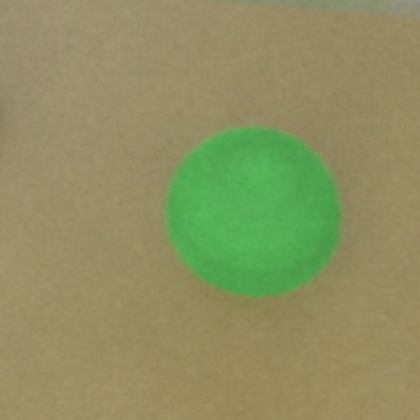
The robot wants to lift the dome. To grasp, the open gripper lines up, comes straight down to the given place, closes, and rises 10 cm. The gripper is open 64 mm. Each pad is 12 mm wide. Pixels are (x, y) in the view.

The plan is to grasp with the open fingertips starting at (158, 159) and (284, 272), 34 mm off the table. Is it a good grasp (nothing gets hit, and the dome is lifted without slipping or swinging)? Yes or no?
No
